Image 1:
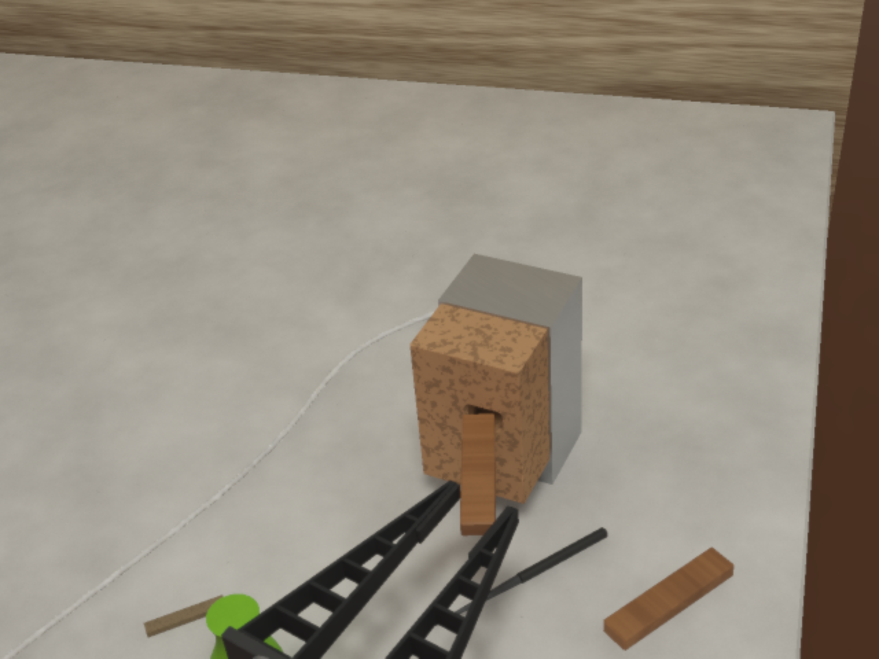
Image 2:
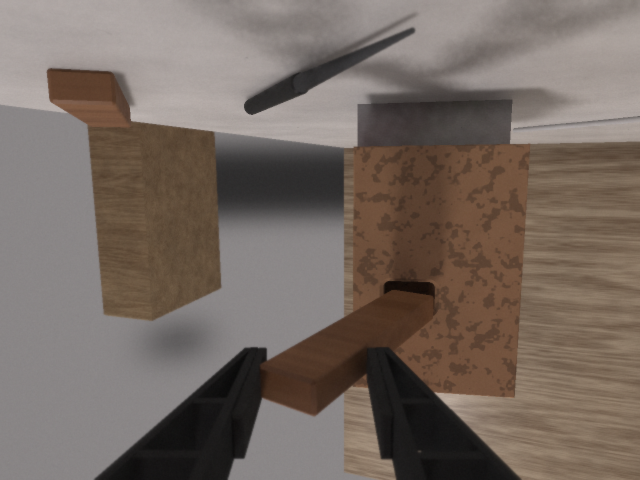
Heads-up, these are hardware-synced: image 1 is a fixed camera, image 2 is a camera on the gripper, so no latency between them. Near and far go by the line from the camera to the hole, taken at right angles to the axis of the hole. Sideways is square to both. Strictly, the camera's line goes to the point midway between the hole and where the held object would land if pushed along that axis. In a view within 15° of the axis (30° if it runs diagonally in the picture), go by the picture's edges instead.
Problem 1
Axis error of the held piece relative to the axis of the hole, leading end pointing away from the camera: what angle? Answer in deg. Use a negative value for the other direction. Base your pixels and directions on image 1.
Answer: 12
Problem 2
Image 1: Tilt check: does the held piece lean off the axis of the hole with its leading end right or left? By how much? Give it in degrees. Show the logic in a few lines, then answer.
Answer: Leading end at (478,419)
50 mm back along its center line: (478,492)
If it were straight, that would be at (434,487)
The difference has a component of 39.0 px right
At about 2.15 px/mm, that's 39.0 / 2.15 = 18.1 mm
Its tail end leans asin(18.1 / 50) = 21° that way, so its leading end points left
Answer: left, 21°
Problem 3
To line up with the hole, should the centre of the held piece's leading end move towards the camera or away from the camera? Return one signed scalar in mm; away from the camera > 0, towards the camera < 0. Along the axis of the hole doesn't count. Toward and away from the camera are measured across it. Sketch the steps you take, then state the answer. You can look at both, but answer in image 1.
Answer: Image 1: leading end at (478,419), hole at (483,418)
Image 2: leading end at (412,303), hole at (408,297)
Let g be the gap along the axis, d the offset away from image 1's camera, and s the offset to the right in image 1
s ≈ -1.7 mm
In image 1 it looks 1.8 mm out along the axis: 0.75 g + 0.66 d = 1.8
In image 2 it looks 2.3 mm out along the axis: 0.28 g - 0.81 d - 0.52 s = 2.3
Solving: g = 3.0 mm, d = -0.7 mm
Answer: 0.7
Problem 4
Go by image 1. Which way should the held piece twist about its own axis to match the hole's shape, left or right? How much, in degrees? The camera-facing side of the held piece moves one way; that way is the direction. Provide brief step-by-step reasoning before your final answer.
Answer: Across its leading end, its midline runs from (464,420) to (493,419)
Matched to the hole, that would run from (464,420) to (493,419)
So it's rolled about 0°
Answer: 0°
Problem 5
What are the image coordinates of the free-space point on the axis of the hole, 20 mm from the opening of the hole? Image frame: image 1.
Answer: (466,444)
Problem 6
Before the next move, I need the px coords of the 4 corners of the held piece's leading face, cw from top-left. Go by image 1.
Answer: (464,414), (492,414), (493,424), (464,425)
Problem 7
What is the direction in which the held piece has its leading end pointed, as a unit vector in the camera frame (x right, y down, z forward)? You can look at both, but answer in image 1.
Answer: [0.03, -0.61, 0.79]
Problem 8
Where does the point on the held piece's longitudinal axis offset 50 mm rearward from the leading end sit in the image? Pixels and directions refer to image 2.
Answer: (339,353)
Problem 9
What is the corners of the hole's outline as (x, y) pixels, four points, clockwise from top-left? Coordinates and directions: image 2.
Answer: (383,281), (435,283), (434,313), (383,311)
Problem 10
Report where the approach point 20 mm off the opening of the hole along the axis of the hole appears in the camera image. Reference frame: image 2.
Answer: (410,315)
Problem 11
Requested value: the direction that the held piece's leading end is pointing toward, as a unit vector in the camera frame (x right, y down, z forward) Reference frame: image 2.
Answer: [0.55, -0.15, 0.82]
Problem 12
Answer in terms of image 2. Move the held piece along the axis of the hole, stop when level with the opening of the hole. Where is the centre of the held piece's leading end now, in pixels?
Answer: (412,301)
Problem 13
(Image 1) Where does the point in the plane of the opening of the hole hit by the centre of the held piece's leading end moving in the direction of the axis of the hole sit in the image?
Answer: (481,415)
